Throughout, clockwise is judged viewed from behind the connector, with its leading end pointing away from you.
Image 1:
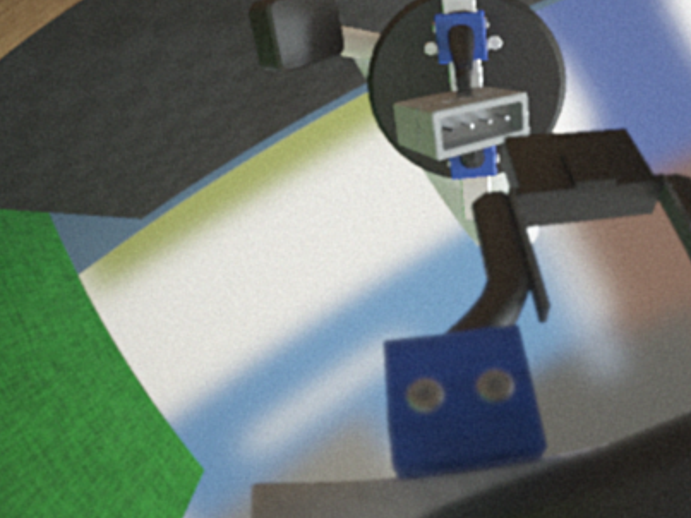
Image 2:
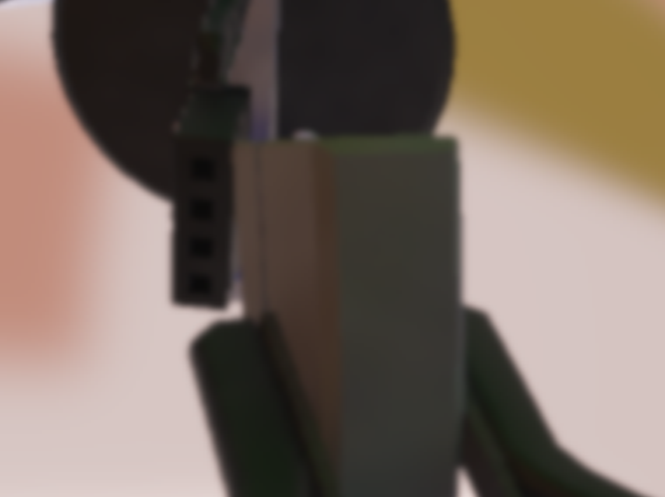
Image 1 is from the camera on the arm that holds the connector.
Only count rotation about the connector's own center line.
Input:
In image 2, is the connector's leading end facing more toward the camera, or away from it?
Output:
Toward
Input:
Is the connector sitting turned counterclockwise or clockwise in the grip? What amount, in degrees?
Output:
0°
